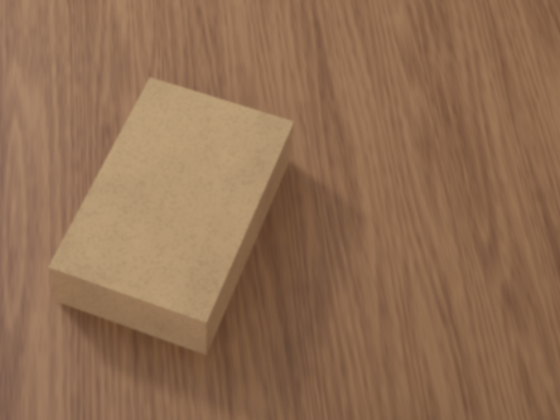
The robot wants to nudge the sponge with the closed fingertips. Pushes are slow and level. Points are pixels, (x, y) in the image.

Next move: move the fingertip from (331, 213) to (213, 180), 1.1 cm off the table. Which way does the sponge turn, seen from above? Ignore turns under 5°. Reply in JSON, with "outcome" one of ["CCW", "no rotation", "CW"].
{"outcome": "CCW"}
